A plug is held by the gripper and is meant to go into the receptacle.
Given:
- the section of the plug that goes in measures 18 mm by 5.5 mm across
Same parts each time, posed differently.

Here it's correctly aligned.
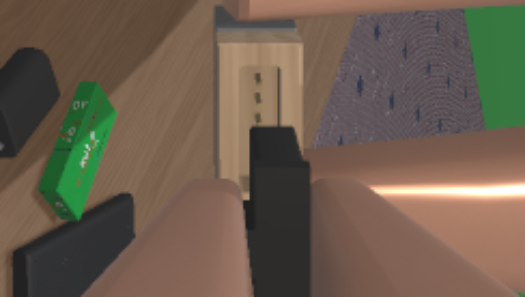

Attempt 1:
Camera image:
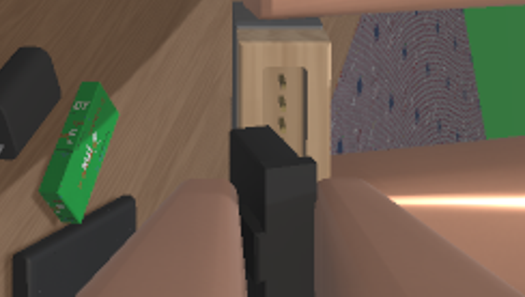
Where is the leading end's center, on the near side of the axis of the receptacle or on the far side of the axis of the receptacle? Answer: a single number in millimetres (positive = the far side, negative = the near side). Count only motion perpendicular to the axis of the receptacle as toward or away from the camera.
2.2
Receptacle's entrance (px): (284, 135)
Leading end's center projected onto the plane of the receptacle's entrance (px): (244, 159)

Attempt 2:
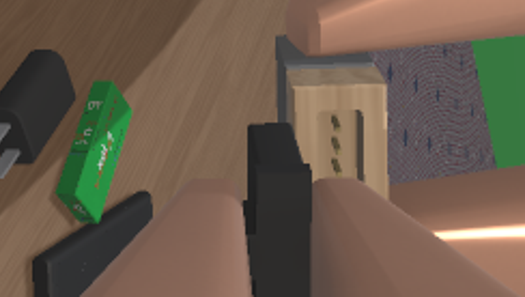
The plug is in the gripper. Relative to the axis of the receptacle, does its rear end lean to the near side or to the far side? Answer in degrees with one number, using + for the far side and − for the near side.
3
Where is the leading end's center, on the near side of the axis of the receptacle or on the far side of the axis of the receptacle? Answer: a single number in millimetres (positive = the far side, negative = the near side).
-4.6
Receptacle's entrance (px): (341, 179)
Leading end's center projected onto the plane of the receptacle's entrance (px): (263, 165)

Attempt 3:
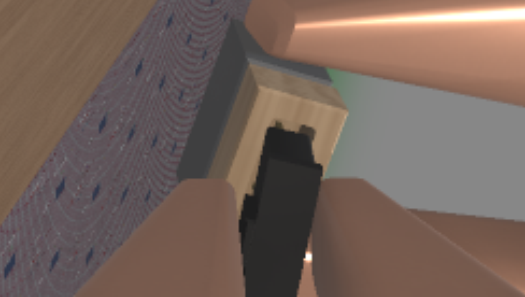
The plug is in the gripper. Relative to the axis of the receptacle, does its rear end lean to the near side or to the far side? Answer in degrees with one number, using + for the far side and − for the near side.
-13
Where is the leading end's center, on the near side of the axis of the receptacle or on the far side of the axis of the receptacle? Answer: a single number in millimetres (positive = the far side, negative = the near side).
-0.2
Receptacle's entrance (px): (270, 189)
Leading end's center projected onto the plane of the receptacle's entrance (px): (269, 188)

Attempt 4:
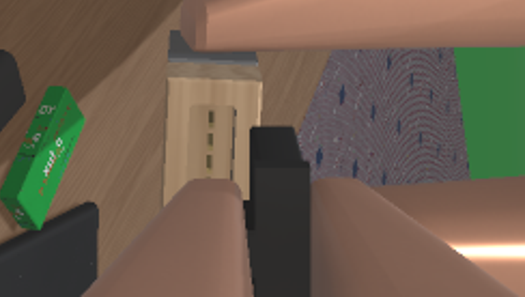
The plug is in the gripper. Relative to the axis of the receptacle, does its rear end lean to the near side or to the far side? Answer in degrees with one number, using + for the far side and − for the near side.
0
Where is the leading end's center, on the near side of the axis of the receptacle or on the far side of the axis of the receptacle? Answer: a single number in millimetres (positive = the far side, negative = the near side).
0.9
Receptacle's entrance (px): (209, 175)
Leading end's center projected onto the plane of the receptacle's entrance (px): (268, 176)

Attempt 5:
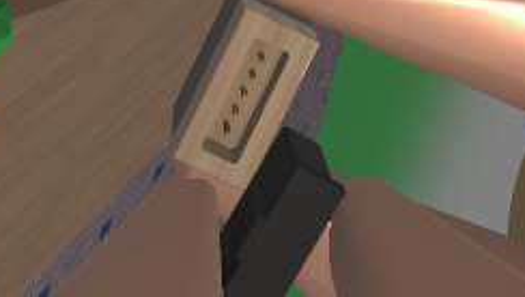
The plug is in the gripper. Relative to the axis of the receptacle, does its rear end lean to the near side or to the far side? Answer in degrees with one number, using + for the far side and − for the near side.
0
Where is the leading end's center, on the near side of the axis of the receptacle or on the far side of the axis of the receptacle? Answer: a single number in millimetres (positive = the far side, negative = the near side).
3.2
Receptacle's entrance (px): (245, 101)
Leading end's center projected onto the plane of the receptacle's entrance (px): (253, 121)
